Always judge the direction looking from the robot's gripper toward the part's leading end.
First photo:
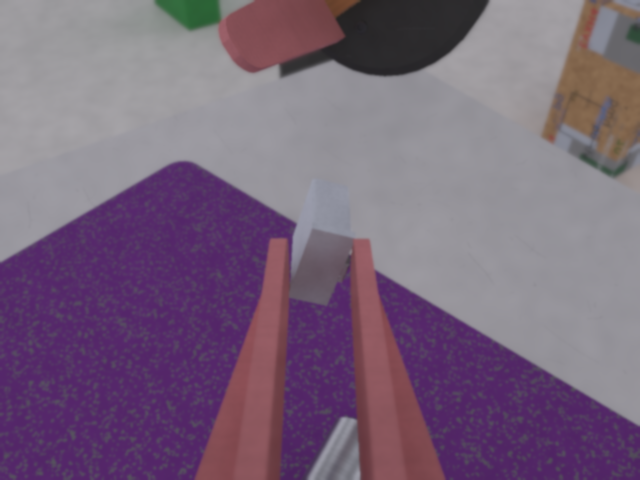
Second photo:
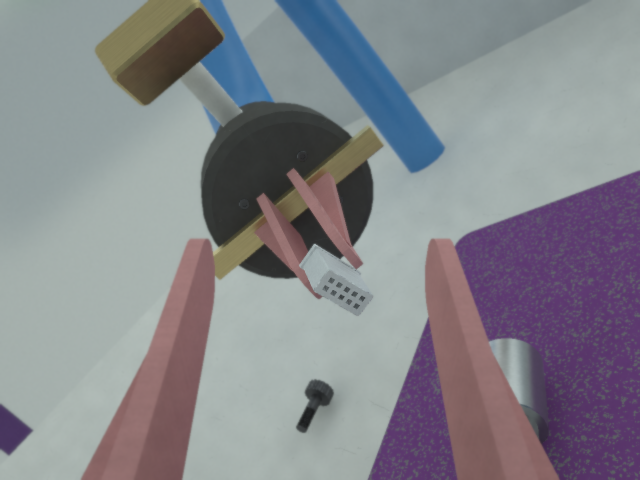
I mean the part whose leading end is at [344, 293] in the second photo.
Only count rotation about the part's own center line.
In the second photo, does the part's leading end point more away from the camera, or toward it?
Toward
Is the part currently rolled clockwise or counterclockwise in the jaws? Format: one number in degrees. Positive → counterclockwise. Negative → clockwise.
-17
